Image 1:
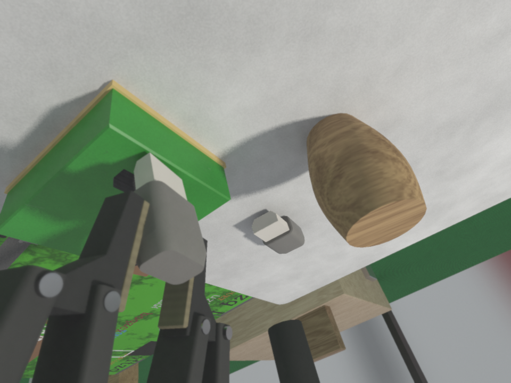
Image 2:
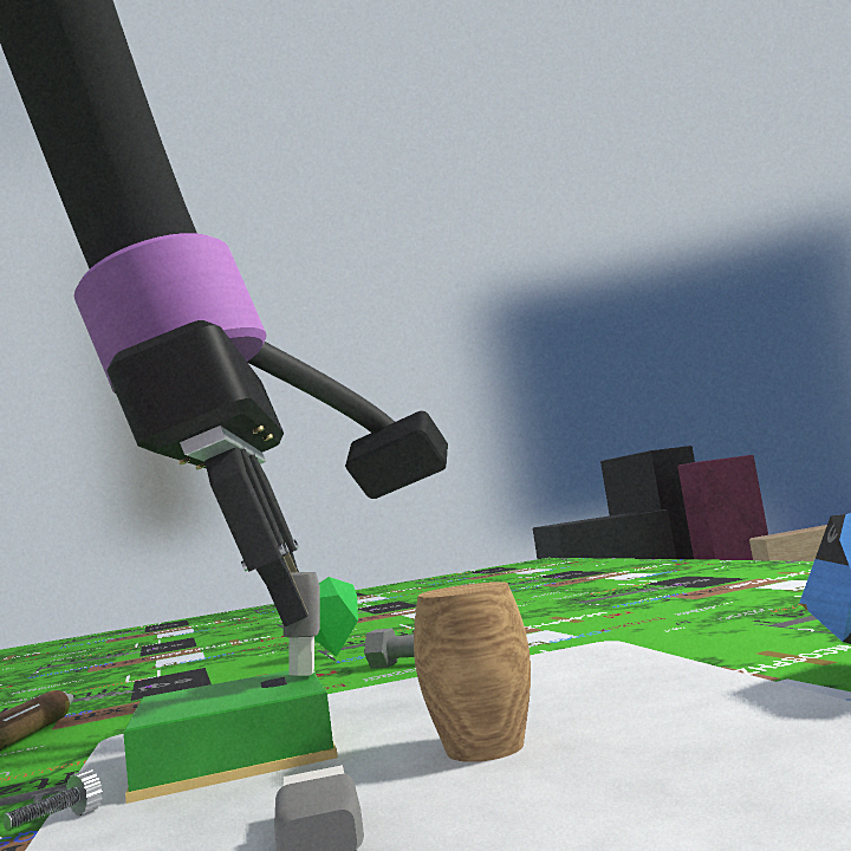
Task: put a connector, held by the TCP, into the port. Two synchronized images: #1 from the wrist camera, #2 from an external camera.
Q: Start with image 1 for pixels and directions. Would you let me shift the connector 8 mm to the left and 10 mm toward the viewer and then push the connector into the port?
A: No. That move goes the wrong way. Swing the connector's rear end 5° to the left and 4° away from the viewer, pivoting on its leading end. Twist it 10° anticlockwise, as seen from its rear end. Move the connector 8 mm to the left and 10 mm away from the viewer. Then slide it straight in.
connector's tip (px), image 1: (156, 173)
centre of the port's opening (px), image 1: (136, 187)
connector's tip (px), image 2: (301, 672)
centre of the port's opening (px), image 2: (273, 682)
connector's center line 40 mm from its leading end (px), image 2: (301, 580)
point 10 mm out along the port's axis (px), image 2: (270, 659)
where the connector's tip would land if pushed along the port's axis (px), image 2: (302, 677)
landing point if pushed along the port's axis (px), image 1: (156, 169)
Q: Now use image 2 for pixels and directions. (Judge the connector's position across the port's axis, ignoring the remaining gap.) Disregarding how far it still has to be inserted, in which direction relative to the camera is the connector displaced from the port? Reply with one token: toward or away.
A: away
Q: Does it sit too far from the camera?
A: Yes.
